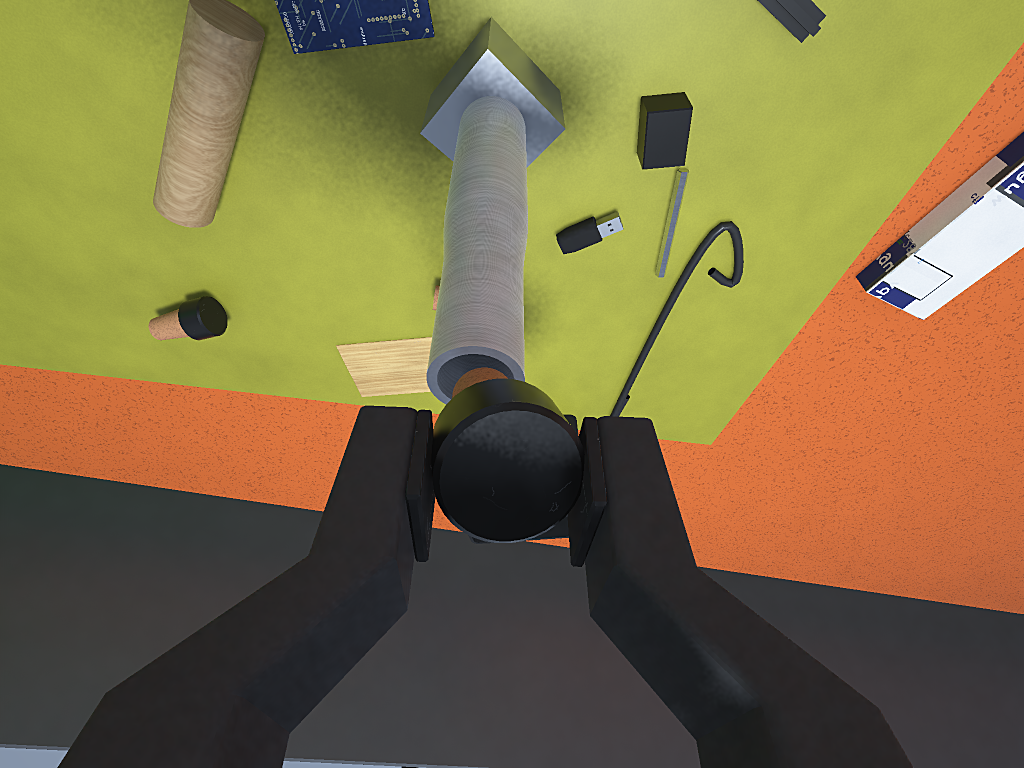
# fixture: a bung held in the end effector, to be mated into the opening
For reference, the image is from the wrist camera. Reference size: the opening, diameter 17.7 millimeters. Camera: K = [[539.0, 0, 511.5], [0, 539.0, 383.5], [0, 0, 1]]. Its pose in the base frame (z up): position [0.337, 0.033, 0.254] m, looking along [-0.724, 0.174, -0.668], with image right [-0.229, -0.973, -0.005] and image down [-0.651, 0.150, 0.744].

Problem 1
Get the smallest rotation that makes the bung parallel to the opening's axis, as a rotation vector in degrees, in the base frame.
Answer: [-17, -28, 0]

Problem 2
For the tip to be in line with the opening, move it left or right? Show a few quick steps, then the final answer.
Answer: Tip at (483, 397), opening at (475, 381)
Gap along the axis ≈ 4.7 mm
Pushed straight in, it lands at (484, 381)
Its miss has a component of 8.4 px right
Scale that way ≈ 4.41 px/mm
Offset = 8.4 / 4.41 = 1.9 mm
=> Left

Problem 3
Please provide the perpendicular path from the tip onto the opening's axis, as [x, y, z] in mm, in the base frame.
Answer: [0.5, 1.8, 0.0]

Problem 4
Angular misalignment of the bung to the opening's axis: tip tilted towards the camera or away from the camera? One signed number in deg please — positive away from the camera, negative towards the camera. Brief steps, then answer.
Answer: If it were straight, the bung would be seen about 50° from end-on
It's seen about 19° from end-on
Its tail end leans 50 - 19 = 31° towards the camera, so its tip points away from the camera
=> 31

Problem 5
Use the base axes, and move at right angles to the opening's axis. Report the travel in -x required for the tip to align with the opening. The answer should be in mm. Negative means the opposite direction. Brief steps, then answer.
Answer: Move right ≈ -1.9 mm, along [-0.31, -0.95, 0.00]
Move away from the camera ≈ 0.1 mm, along [-0.95, 0.31, 0.00]
x: -1.9 × -0.31 + 0.1 × -0.95 = 0.5 mm
=> -0.5

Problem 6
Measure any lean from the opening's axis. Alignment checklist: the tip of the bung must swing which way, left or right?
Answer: right

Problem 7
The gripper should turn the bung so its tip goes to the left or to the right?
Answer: So the tip goes to the right.

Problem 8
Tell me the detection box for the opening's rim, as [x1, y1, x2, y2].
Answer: [436, 354, 514, 406]

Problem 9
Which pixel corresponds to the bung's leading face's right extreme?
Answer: (513, 398)

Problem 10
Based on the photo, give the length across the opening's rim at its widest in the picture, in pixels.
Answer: 78 px

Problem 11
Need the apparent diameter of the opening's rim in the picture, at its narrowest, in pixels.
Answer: 52 px

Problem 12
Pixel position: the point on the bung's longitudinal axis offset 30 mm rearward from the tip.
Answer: (503, 453)

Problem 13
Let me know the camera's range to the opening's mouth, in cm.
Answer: 12.3 cm

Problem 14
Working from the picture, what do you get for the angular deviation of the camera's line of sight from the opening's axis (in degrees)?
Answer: 48°

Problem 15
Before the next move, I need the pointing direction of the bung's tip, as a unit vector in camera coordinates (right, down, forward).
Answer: [-0.16, -0.29, 0.94]

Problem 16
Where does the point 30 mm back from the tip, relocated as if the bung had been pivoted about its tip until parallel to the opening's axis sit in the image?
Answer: (476, 521)

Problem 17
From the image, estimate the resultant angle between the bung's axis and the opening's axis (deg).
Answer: 32°

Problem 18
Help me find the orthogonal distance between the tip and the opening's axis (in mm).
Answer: 1.9 mm
